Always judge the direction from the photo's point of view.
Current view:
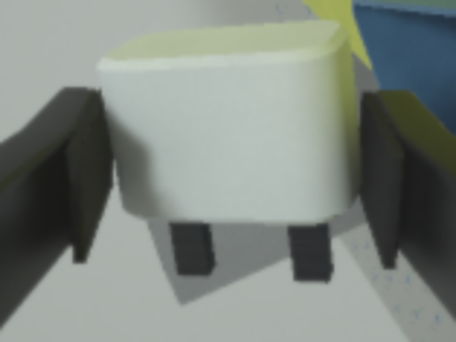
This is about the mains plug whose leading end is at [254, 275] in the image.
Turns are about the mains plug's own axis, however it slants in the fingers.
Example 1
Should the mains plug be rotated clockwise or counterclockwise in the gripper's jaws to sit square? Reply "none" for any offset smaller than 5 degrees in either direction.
counterclockwise

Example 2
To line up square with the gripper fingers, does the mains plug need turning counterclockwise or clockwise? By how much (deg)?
17 degrees counterclockwise
